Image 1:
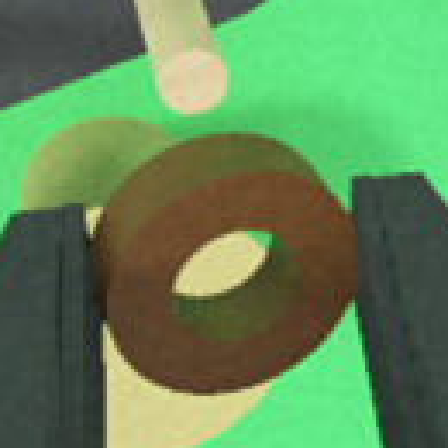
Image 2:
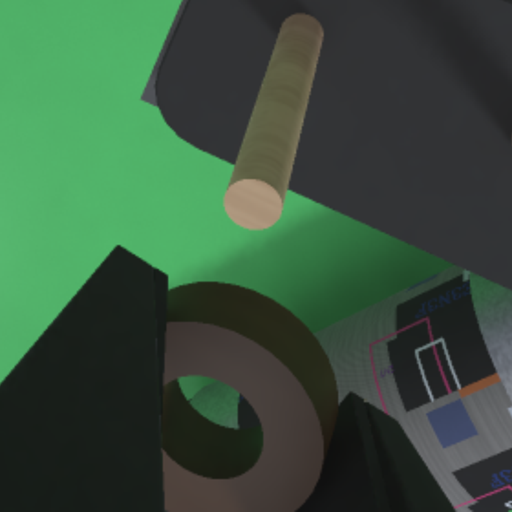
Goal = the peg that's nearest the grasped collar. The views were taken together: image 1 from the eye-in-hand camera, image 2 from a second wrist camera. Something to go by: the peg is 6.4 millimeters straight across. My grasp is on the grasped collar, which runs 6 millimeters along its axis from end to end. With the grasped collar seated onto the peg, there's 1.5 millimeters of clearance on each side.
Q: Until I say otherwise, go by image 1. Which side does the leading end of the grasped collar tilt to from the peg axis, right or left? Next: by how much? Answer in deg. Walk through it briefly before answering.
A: Leading end at (211, 242)
10 mm back along its center line: (256, 320)
If it were straight, that would be at (234, 324)
The difference has a component of 22.3 px right
At about 14.68 px/mm, that's 22.3 / 14.68 = 1.5 mm
Its rear end leans asin(1.5 / 10) = 9° that way, so its leading end points left
=> 9° left

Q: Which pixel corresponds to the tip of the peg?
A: (192, 82)

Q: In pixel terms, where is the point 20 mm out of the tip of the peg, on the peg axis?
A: (228, 199)

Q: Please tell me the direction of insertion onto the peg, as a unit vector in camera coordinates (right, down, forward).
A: [-0.18, -0.50, 0.85]

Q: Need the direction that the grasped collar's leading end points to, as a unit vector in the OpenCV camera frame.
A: [-0.33, -0.48, 0.82]

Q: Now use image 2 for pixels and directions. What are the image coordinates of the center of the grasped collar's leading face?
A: (229, 380)

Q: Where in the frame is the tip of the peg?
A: (252, 204)

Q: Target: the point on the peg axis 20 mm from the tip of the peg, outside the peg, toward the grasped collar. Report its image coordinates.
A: (216, 332)

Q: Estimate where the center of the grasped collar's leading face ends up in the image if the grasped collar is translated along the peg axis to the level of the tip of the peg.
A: (271, 213)

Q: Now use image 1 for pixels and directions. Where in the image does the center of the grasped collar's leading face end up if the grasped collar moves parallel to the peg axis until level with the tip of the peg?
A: (170, 90)

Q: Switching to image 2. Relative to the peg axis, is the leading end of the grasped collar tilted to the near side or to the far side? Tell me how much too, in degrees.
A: 4° to the far side
